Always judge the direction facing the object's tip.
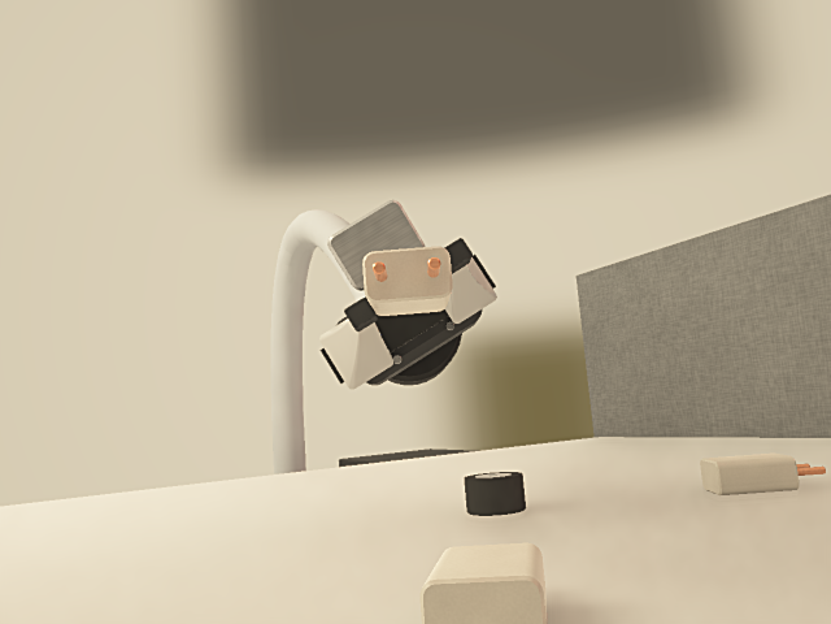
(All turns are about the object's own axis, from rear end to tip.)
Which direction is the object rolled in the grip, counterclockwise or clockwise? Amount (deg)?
27.6° clockwise
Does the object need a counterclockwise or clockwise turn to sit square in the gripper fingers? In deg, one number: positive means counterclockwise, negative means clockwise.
27.6
